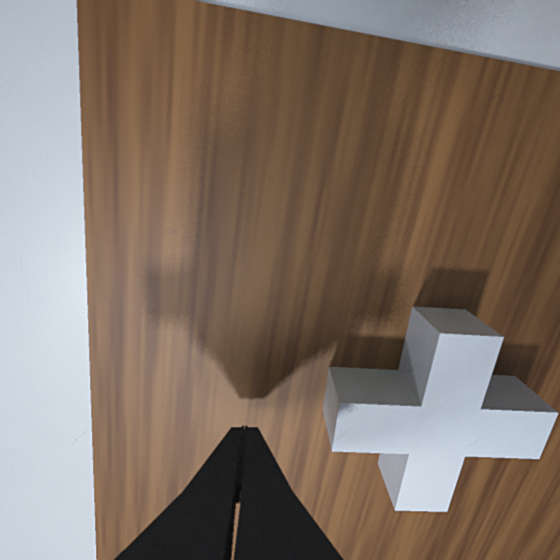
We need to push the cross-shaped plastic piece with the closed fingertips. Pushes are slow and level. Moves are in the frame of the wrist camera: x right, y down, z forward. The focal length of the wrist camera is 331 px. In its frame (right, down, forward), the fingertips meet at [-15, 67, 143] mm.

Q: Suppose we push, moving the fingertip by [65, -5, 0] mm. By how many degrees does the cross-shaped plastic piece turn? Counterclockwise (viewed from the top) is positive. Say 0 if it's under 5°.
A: 0
